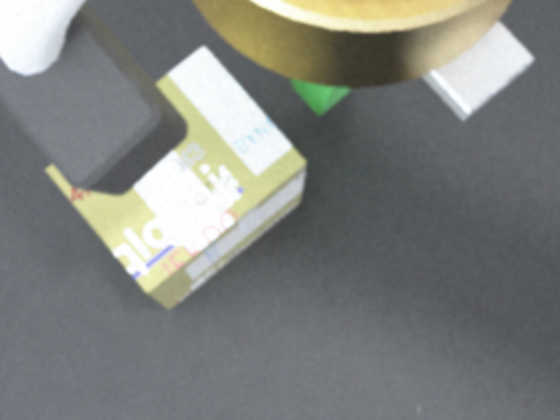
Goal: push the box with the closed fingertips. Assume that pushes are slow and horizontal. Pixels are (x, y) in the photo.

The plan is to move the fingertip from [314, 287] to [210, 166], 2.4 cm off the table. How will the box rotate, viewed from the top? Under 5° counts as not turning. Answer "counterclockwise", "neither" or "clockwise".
counterclockwise
